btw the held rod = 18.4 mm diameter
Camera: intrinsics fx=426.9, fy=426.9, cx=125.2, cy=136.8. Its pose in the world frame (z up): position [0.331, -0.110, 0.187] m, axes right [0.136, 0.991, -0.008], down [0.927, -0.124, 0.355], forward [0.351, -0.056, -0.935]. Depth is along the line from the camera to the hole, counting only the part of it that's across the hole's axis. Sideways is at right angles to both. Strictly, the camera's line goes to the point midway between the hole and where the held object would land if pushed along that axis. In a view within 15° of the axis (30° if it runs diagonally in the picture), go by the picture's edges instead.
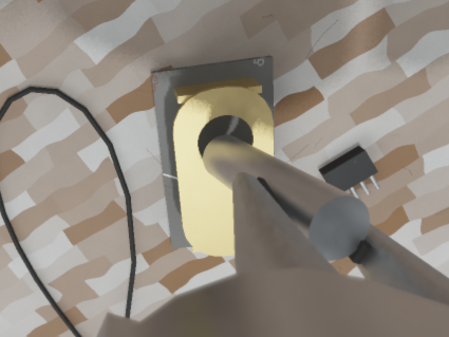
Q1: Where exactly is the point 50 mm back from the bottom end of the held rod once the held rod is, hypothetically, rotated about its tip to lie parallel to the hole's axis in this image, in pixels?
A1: (257, 222)

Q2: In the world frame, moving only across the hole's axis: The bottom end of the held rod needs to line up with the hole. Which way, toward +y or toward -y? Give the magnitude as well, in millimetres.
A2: +y, 2 mm

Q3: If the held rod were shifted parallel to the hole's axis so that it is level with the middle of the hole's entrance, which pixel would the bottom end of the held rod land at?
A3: (221, 152)

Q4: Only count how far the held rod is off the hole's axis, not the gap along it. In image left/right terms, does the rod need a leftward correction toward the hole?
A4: No

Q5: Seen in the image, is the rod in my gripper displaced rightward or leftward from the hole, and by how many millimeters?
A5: Leftward, 4 mm

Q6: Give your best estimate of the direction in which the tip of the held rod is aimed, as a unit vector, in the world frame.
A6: [0.08, -0.25, -0.97]

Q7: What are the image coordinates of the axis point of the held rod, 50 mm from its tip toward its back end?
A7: (297, 202)

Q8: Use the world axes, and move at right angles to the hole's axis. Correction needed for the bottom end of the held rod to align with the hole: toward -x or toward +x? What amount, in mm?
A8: -x, 5 mm

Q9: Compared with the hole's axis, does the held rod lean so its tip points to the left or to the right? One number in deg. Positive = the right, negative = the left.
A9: -15.1

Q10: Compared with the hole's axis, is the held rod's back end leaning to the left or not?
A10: no

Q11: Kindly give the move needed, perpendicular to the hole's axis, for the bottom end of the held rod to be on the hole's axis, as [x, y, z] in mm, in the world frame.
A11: [-4.9, 1.8, 0.0]

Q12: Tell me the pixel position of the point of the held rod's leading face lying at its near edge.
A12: (214, 138)

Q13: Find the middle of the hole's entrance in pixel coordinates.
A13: (225, 141)

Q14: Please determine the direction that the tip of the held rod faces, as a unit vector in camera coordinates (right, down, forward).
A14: [-0.23, -0.23, 0.95]

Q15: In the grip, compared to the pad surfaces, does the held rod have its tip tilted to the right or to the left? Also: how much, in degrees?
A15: left, 10.3 degrees

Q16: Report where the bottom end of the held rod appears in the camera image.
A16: (223, 156)

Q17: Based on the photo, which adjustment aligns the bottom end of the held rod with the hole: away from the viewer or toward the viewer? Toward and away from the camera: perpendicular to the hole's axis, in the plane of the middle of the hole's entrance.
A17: toward

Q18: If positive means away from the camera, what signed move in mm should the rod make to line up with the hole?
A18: -4 mm

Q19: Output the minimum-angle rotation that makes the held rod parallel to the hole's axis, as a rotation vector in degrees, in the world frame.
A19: [14, 5, 0]
